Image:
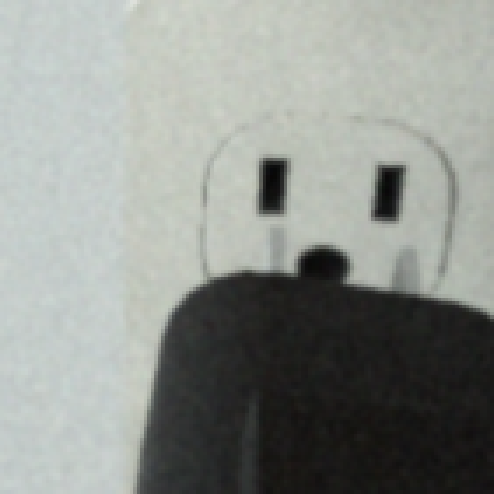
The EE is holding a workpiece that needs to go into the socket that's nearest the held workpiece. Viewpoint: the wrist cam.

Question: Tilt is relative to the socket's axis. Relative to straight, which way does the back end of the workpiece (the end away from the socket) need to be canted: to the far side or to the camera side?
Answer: Far side
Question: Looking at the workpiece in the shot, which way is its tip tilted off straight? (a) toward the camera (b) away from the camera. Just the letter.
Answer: b
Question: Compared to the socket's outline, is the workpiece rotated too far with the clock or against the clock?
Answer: with
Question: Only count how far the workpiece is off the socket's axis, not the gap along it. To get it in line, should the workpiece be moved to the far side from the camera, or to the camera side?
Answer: To the far side from the camera, 6.1 mm.
